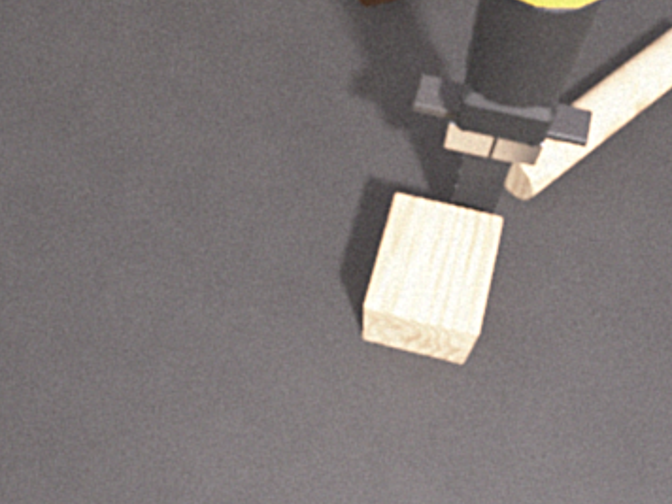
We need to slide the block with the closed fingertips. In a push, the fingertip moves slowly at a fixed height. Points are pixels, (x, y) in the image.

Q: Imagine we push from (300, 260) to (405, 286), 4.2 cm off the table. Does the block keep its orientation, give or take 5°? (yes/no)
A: no
